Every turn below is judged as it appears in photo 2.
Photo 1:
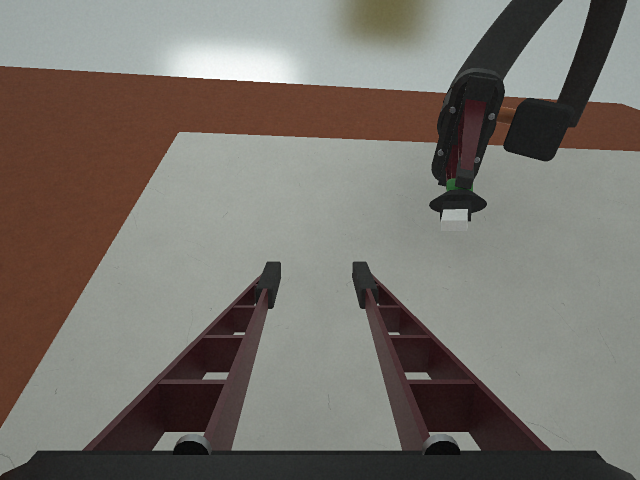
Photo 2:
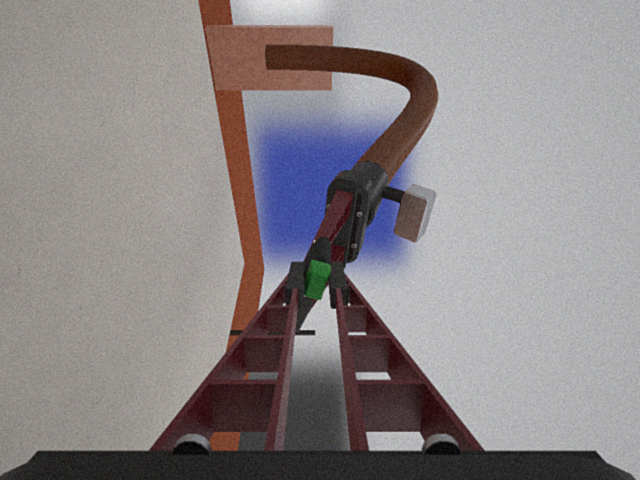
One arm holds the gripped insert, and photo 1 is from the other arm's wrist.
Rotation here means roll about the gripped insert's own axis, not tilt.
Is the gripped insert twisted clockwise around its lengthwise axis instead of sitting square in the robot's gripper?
Yes

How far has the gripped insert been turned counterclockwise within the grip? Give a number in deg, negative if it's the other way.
-16.9
